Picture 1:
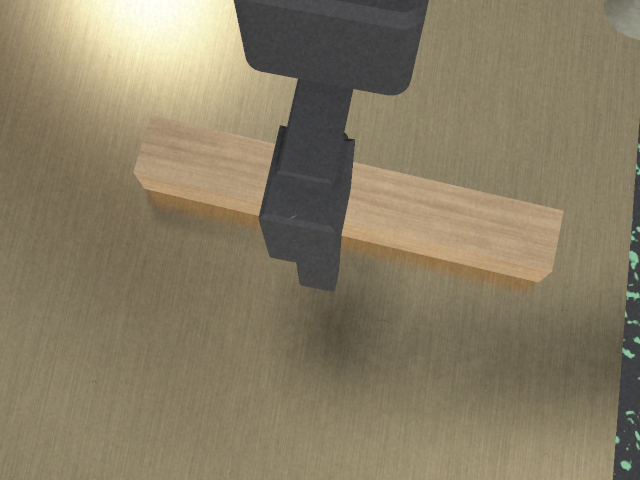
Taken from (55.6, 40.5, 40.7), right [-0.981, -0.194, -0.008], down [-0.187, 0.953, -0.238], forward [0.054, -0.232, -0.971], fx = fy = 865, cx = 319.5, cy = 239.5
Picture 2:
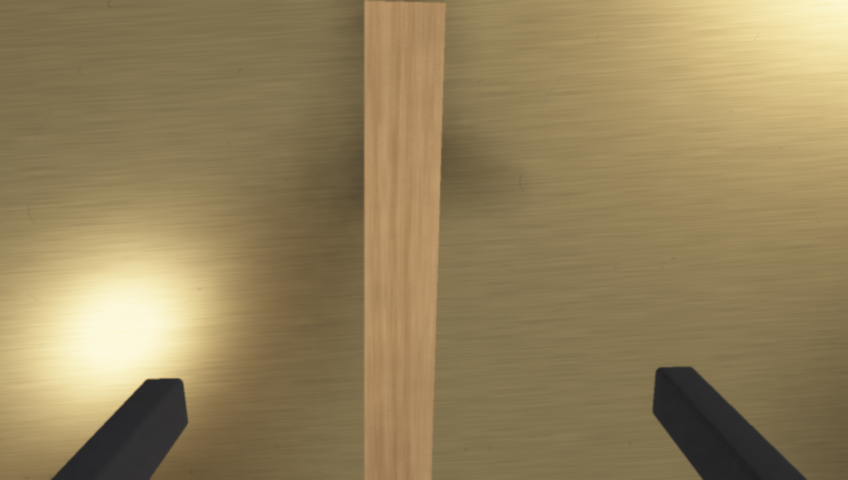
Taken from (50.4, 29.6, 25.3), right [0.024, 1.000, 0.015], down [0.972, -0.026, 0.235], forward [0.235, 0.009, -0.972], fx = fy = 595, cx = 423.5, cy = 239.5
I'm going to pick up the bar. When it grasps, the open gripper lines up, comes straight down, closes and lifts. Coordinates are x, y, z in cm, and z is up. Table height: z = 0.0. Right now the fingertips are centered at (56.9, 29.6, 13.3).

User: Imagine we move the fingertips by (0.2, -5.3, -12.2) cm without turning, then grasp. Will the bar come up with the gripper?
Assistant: No.

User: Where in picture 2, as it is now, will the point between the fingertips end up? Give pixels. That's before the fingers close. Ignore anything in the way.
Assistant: (293, 261)
